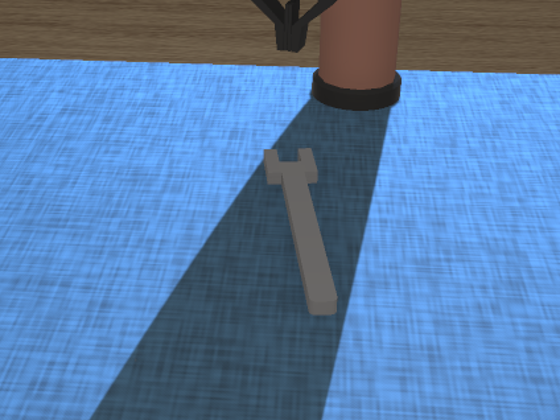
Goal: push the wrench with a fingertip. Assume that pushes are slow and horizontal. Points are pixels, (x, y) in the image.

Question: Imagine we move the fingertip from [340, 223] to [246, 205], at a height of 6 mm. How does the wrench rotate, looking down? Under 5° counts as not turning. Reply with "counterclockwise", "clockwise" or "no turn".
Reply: clockwise
